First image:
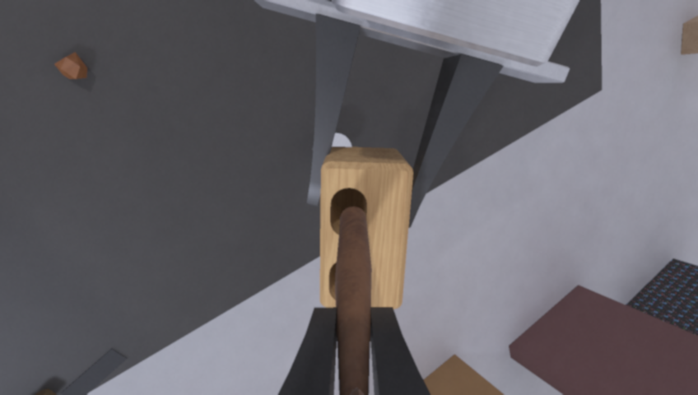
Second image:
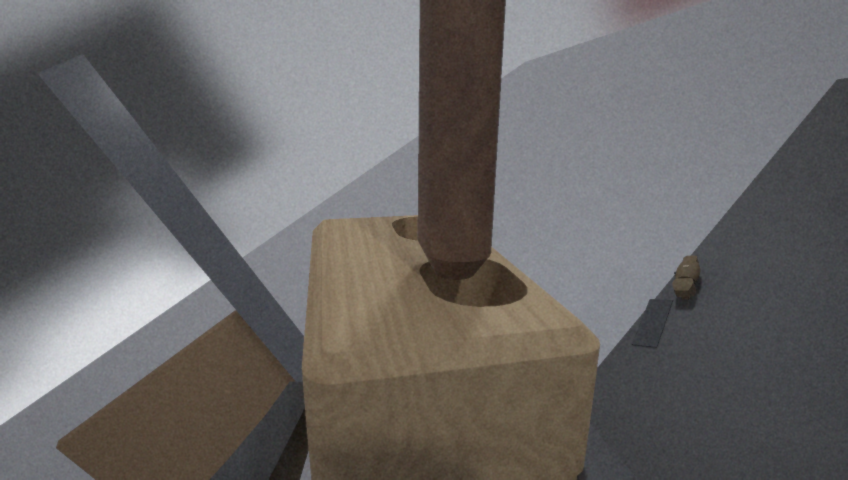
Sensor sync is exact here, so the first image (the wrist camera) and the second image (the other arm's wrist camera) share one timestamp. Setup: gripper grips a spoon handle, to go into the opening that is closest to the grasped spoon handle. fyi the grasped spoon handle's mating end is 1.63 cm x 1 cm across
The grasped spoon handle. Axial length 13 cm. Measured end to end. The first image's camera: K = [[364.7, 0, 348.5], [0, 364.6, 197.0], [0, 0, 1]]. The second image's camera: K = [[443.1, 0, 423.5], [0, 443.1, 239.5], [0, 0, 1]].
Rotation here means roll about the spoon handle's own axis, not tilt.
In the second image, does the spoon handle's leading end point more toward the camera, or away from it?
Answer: Away
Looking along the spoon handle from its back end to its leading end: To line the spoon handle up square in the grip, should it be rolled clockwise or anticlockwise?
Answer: Anticlockwise
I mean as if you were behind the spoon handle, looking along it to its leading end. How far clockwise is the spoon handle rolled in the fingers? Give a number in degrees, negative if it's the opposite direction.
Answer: 3
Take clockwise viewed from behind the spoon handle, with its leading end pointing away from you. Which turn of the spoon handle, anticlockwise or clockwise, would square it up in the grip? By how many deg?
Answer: Anticlockwise, 3 degrees
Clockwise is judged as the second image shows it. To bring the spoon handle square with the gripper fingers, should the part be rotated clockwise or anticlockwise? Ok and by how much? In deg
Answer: Anticlockwise, 3 degrees
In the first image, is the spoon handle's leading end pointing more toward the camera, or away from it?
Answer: Away
